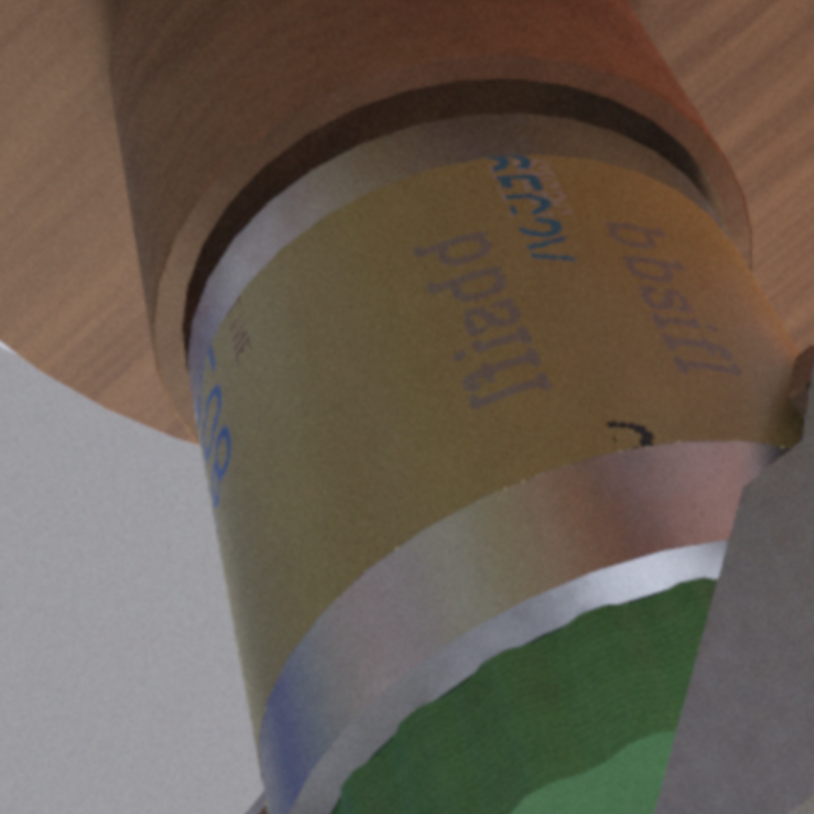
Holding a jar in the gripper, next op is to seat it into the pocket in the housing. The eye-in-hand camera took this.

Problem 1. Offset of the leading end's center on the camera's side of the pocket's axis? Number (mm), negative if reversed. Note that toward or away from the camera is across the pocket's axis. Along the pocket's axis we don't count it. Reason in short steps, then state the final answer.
Leading end at [478, 337], pocket at [477, 318]
Gap along the axis ≈ 3.5 mm
Pushed straight in, it lands at [470, 319]
Its miss has a component of 1.1 px nearer to the camera
Scale that way ≈ 6.33 px/mm
Offset = 1.1 / 6.33 = 0.2 mm
Answer: 0.2
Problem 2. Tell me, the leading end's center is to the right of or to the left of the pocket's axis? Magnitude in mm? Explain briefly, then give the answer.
Leading end at [478, 337], pocket at [477, 318]
Gap along the axis ≈ 3.5 mm
Pushed straight in, it lands at [470, 319]
Its miss has a component of 6.7 px to the left
Scale that way ≈ 8.51 px/mm
Offset = 6.7 / 8.51 = 0.8 mm
Answer: left, 0.8 mm
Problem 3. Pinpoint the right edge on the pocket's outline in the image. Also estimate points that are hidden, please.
[728, 230]
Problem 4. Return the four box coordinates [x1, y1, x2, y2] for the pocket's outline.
[182, 80, 730, 509]
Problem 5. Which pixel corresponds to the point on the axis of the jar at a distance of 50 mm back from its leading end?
[603, 662]
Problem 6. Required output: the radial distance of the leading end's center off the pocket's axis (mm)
0.8 mm
